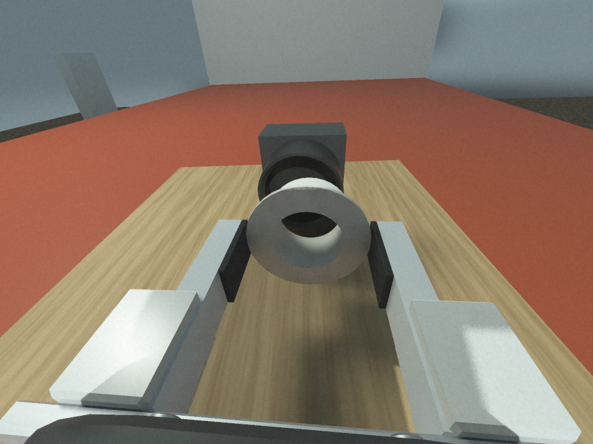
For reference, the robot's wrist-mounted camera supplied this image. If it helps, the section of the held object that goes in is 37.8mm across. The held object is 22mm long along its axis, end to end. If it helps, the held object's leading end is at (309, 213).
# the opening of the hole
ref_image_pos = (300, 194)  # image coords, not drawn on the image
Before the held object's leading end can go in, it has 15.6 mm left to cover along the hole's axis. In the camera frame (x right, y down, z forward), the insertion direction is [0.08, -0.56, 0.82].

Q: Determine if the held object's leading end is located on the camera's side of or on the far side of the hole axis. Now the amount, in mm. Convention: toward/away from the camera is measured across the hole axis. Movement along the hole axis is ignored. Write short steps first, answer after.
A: Leading end at (309, 213), hole at (300, 194)
Gap along the axis ≈ 15.6 mm
Pushed straight in, it lands at (310, 197)
Its miss has a component of 1.7 px away from the camera
Scale that way ≈ 1.64 px/mm
Offset = 1.7 / 1.64 = 1.0 mm
So: 1.0 mm to the far side
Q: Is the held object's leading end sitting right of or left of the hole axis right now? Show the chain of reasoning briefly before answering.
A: Leading end at (309, 213), hole at (300, 194)
Gap along the axis ≈ 15.6 mm
Pushed straight in, it lands at (310, 197)
Its miss has a component of 10.9 px right
Scale that way ≈ 1.87 px/mm
Offset = 10.9 / 1.87 = 5.8 mm
So: right
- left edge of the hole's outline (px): (264, 190)
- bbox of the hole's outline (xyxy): [264, 160, 336, 224]
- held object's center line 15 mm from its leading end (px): (308, 232)
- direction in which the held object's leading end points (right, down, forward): [0.08, -0.56, 0.82]
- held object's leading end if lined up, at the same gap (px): (297, 210)
